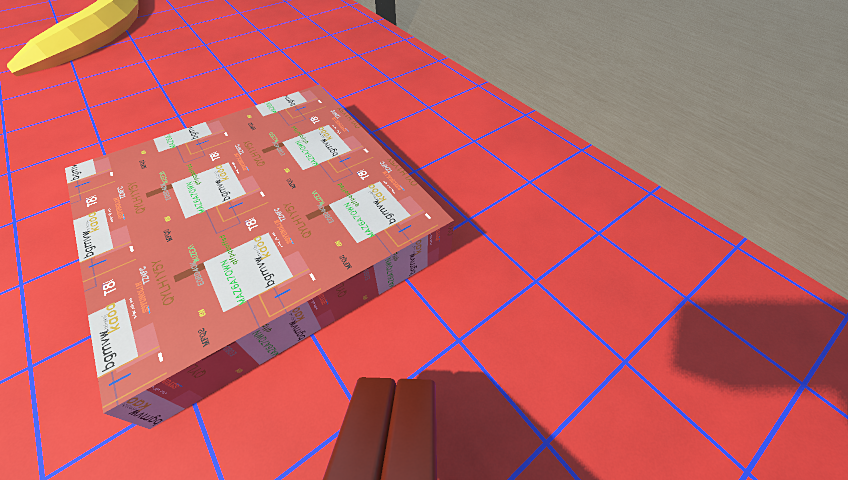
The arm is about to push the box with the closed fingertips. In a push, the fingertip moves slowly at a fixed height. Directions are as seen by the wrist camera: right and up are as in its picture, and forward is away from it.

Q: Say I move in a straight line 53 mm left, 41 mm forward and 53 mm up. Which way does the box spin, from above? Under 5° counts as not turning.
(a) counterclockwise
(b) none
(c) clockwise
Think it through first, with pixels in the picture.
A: The push goes from (396, 402) to (285, 245).
In the picture, it goes mostly up.
The center of mass is at (257, 210). Projected to the push's height, it's at (252, 199).
The push's line passes through the center of mass.
Pushing up, through the center of mass, slides it with almost no turn.
Answer: b
